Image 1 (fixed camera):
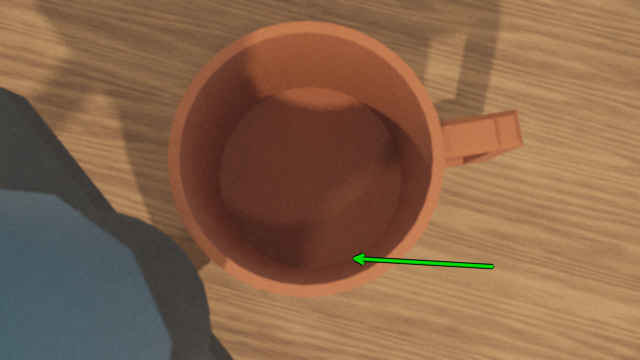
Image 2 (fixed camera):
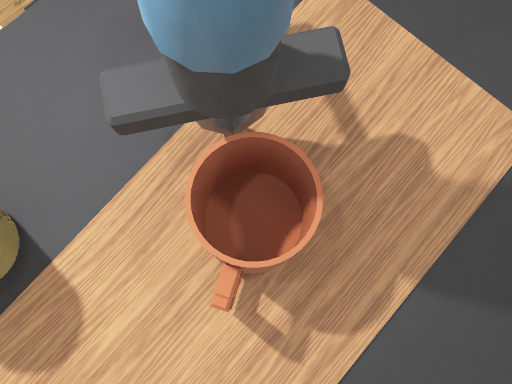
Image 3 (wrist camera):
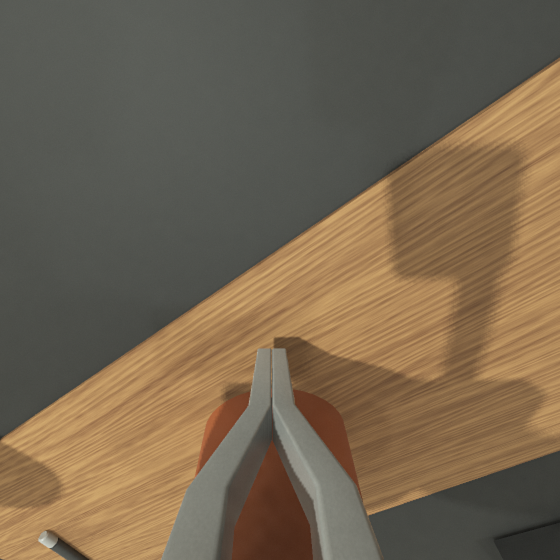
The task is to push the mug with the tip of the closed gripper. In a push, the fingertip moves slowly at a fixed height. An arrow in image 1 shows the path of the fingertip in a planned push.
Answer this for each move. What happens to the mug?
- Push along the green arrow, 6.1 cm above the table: It slides, and turns clockwise by about 25° (seen from above).
